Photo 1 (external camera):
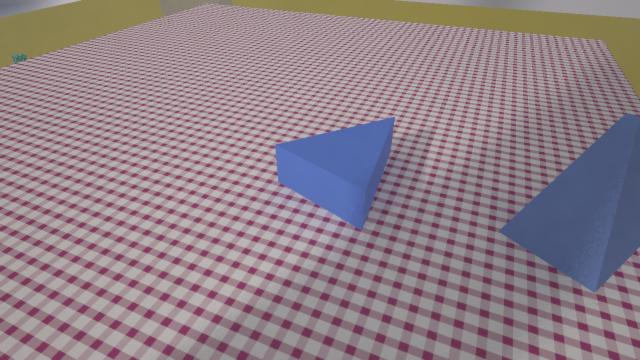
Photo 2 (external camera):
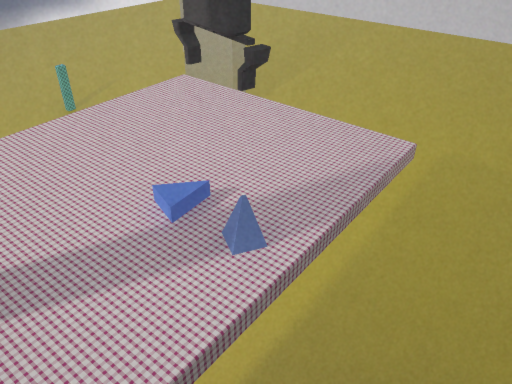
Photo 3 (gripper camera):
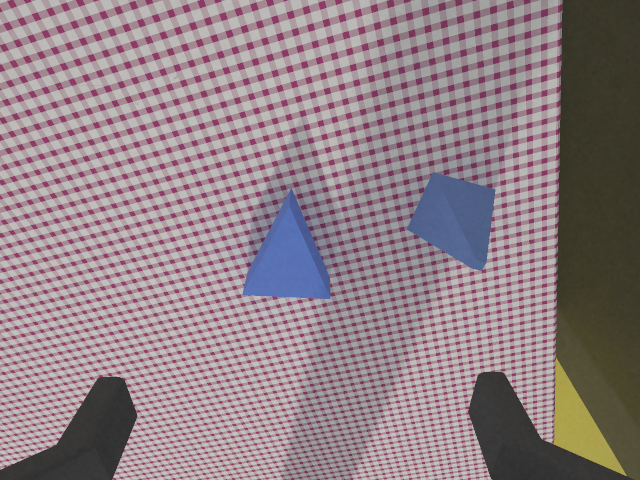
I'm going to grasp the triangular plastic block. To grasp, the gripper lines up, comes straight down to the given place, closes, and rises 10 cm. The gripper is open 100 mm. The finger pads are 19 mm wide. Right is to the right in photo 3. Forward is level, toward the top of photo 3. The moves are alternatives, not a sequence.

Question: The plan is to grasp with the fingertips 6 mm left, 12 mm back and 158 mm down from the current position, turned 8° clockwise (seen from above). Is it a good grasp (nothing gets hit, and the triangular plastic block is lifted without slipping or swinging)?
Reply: Yes

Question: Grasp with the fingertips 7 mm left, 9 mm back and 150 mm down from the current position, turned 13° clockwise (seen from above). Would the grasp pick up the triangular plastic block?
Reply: Yes

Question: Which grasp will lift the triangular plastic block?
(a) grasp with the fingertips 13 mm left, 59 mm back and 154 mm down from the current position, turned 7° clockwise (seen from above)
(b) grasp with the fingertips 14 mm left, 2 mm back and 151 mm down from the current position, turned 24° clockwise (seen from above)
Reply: (a)
